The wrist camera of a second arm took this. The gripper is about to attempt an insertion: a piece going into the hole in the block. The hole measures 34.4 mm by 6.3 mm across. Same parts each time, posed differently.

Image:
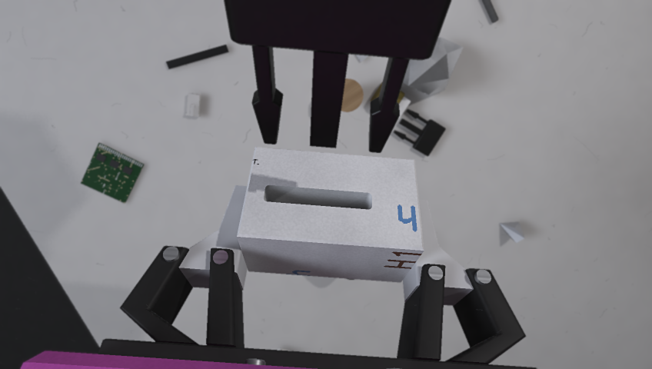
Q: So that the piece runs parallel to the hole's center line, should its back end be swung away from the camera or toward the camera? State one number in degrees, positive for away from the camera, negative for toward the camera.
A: 0

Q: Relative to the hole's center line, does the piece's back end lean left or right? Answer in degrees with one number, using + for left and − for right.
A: 0

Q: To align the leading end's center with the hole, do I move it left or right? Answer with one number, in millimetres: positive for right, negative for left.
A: 0

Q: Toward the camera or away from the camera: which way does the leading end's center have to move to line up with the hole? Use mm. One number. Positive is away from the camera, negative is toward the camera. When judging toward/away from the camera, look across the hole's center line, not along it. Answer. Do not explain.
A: 0
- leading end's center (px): x=323, y=140

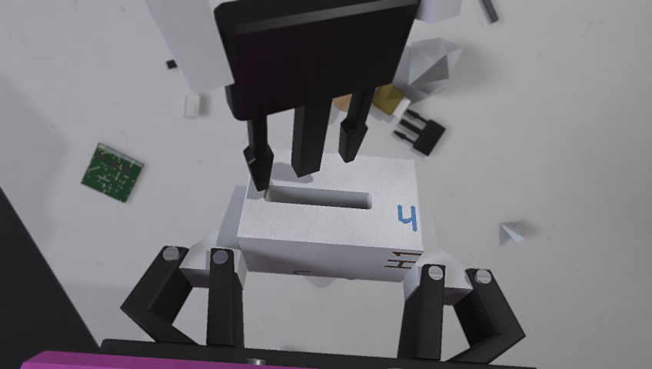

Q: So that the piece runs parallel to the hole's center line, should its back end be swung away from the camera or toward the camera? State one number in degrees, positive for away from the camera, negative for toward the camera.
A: 0

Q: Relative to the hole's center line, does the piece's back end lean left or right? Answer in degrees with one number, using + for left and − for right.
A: -3

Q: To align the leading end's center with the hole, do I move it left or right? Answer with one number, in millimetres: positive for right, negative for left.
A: +4

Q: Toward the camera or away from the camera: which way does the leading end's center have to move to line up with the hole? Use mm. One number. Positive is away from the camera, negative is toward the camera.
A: 0
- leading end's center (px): x=305, y=168

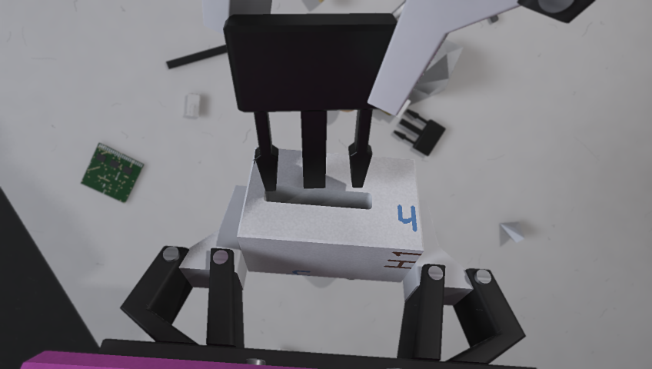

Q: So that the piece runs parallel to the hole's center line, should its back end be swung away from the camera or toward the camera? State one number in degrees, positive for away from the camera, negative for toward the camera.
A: -11

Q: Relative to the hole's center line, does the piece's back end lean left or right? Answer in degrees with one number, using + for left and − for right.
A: +3

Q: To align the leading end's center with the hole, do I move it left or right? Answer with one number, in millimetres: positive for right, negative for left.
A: +2

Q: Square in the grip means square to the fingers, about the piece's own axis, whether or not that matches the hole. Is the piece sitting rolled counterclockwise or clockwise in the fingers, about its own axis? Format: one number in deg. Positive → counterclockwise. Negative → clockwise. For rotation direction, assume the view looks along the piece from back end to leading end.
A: +30

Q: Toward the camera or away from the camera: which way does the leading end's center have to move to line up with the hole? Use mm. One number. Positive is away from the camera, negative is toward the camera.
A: -1
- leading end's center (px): x=314, y=183

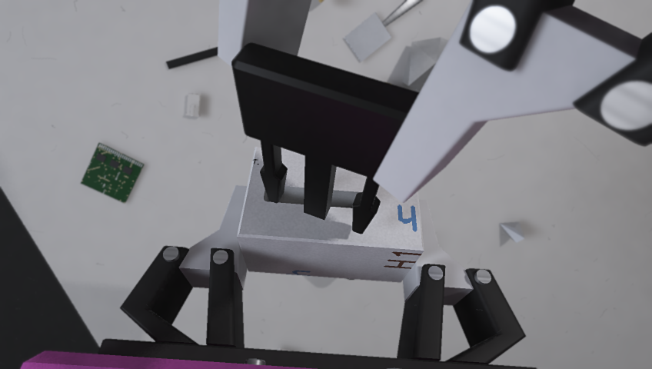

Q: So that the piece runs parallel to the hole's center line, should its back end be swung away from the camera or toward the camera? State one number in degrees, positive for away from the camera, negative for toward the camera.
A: 0

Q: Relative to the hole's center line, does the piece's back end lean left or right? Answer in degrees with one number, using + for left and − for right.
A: 0

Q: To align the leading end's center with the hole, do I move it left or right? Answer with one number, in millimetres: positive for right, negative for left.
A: 0

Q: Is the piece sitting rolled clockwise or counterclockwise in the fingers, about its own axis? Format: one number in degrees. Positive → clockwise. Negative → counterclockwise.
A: -23

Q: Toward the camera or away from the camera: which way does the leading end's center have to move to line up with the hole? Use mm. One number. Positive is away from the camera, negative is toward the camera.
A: +8
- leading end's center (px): x=317, y=210

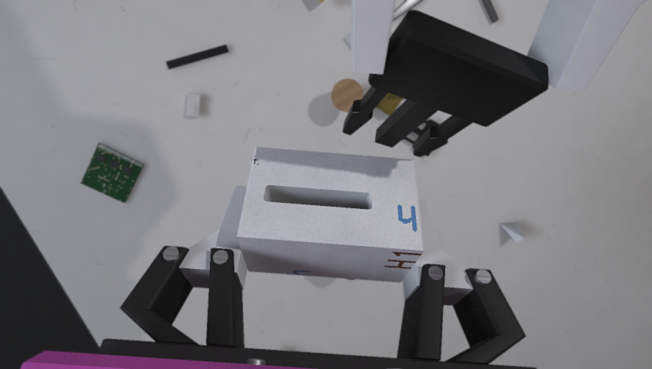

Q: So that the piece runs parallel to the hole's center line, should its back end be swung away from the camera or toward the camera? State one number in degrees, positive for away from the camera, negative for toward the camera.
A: +13

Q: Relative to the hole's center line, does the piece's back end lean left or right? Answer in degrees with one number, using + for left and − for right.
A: -17

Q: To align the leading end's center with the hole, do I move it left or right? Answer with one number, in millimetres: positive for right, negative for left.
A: -17

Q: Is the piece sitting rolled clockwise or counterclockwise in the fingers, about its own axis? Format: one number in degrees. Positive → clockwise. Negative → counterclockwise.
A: +6

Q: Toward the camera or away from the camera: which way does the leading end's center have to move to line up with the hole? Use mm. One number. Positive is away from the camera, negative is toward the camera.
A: -25
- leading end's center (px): x=383, y=139

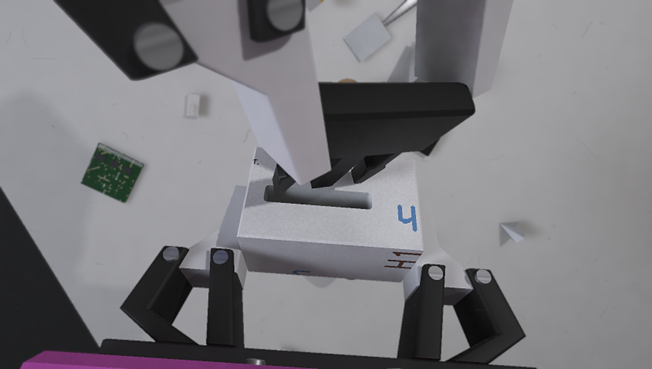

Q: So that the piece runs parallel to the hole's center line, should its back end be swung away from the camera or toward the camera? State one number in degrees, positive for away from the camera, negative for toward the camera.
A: +12

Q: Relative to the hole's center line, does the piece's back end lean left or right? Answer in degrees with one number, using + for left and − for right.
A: -17

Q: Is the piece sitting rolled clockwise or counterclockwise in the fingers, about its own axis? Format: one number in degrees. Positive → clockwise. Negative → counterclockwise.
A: +18

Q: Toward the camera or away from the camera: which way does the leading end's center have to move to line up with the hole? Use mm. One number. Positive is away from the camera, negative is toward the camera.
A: -4
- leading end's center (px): x=319, y=180

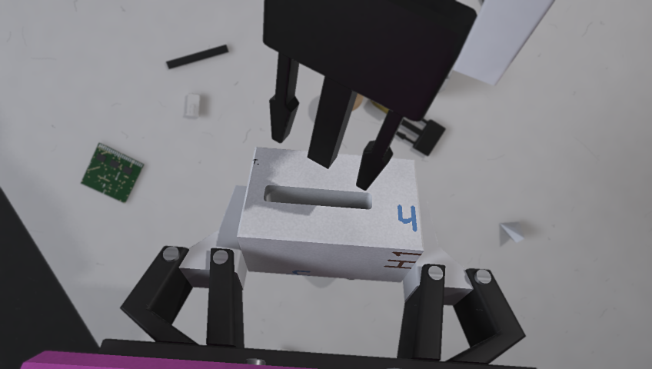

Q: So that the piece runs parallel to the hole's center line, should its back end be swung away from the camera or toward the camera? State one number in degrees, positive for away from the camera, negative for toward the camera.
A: -1

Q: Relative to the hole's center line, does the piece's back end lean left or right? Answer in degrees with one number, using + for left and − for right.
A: -6

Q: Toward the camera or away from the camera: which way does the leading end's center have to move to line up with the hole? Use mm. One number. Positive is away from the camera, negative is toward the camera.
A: 0
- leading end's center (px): x=321, y=158

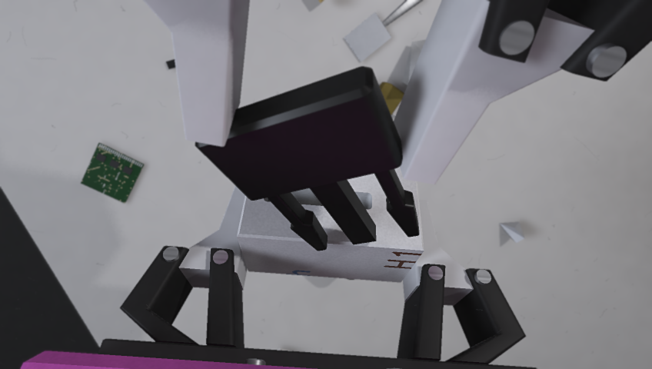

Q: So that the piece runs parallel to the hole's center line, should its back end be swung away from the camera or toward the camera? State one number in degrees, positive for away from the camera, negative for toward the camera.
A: 0

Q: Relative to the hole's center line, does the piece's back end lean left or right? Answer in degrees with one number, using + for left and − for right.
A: +29

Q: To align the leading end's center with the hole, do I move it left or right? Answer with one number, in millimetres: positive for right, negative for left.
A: -16

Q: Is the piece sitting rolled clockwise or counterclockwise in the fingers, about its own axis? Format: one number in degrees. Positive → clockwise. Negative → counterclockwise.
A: +2

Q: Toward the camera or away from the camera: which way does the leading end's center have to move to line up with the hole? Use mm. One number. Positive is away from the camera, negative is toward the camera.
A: +14
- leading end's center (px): x=365, y=235
